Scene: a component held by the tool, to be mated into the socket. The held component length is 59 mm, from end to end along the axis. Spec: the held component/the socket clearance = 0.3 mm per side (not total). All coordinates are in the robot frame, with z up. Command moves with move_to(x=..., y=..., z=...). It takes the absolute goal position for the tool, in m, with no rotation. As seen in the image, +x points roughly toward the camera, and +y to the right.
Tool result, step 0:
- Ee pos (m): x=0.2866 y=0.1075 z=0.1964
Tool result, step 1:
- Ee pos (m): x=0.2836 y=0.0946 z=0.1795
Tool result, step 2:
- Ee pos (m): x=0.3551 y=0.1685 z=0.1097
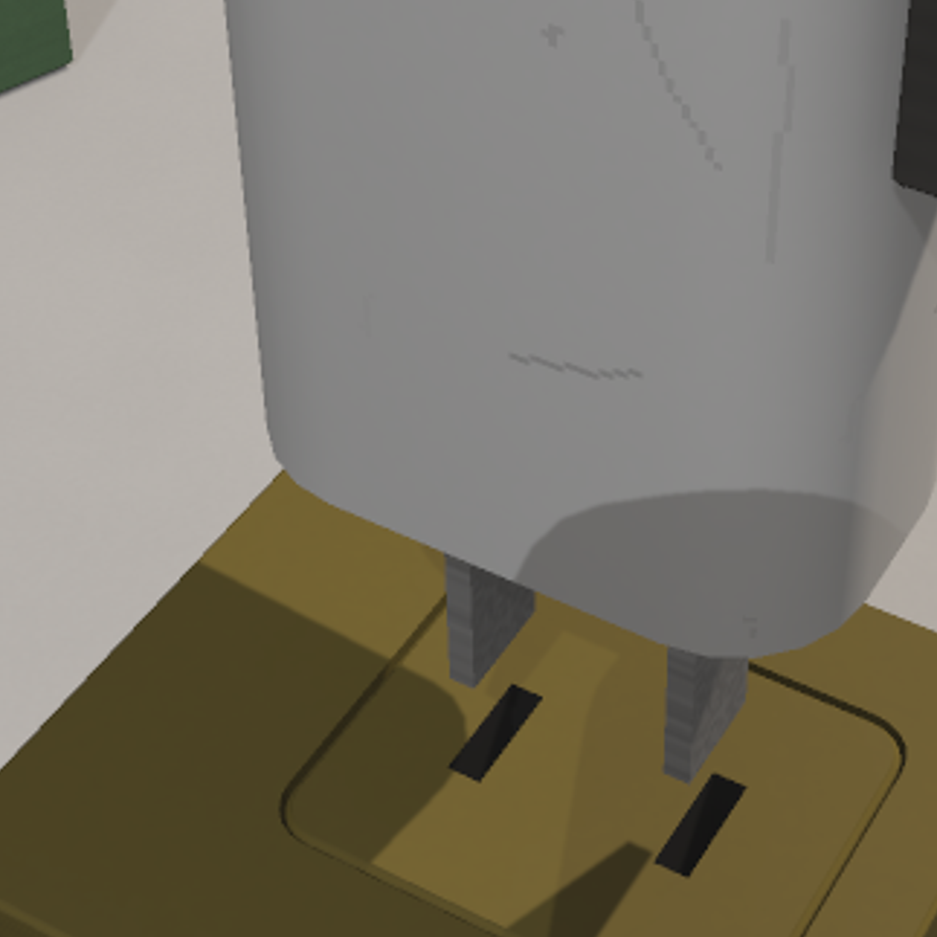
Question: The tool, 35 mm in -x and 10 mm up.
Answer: move_to(x=0.3201, y=0.1685, z=0.1197)
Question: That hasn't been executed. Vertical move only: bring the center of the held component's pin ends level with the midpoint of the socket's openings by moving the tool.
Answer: move_to(x=0.3551, y=0.1685, z=0.1028)
